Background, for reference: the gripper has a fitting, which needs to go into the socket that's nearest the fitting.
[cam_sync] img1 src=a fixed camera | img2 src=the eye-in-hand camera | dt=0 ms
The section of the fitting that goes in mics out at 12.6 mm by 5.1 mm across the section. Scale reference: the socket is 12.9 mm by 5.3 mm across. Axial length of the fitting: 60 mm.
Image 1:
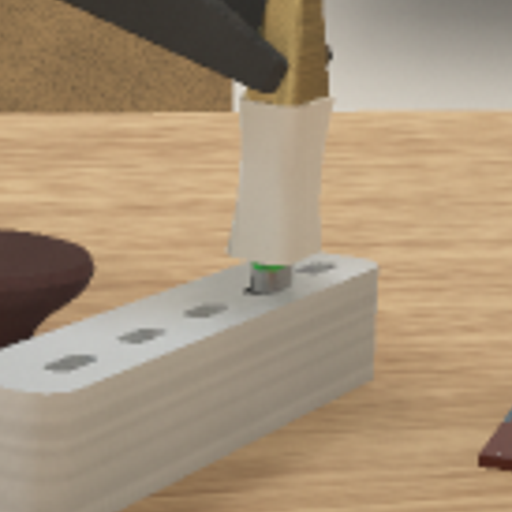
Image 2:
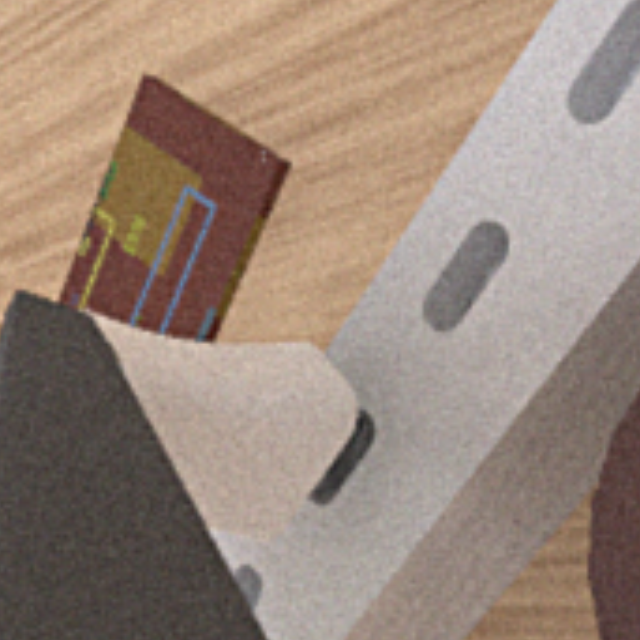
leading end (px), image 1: (271, 287)
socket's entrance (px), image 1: (264, 288)
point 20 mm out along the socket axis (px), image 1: (268, 186)
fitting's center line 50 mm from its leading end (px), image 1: (292, 33)
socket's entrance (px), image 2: (338, 457)
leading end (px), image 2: (328, 446)
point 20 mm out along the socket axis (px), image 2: (206, 456)
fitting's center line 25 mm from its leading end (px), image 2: (156, 431)
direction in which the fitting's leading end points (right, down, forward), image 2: [0.83, 0.08, 0.56]
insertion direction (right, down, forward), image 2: [0.82, 0.02, 0.58]
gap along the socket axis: 0.4 mm
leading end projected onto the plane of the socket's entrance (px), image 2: (330, 446)
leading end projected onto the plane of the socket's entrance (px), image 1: (271, 289)
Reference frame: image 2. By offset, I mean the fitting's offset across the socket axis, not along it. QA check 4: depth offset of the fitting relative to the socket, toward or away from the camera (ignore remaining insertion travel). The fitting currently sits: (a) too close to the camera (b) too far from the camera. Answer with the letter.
b
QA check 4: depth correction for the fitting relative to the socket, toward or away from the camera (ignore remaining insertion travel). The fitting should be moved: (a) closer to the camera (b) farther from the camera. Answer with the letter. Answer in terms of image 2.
a
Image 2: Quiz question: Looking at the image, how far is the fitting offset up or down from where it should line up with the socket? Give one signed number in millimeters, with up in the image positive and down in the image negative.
+1.1 mm
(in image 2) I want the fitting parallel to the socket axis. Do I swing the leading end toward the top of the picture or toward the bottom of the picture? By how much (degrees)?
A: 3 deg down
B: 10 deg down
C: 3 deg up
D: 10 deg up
C
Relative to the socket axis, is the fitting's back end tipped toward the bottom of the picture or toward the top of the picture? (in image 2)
up
